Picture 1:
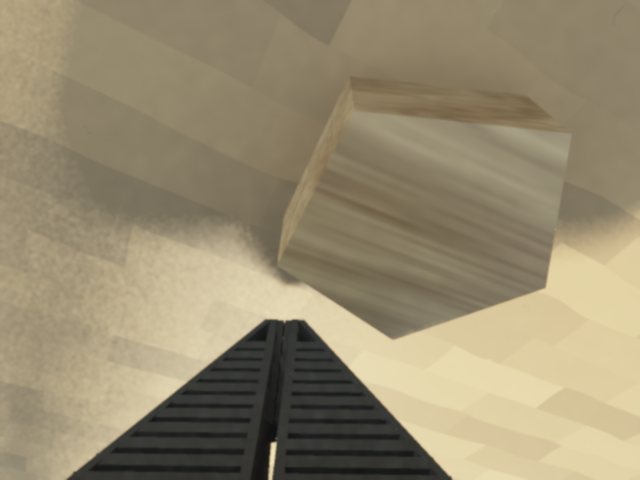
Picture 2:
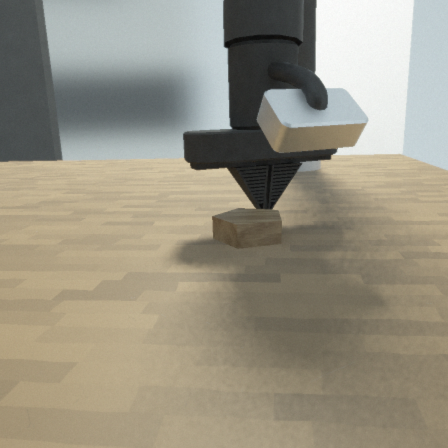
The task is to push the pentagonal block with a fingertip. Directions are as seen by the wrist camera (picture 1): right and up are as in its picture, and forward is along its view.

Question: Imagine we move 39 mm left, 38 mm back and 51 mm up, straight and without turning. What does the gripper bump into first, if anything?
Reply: Nothing

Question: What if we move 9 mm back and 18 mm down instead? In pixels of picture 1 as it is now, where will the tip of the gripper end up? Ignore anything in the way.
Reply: (282, 412)

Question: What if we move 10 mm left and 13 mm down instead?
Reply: (248, 378)
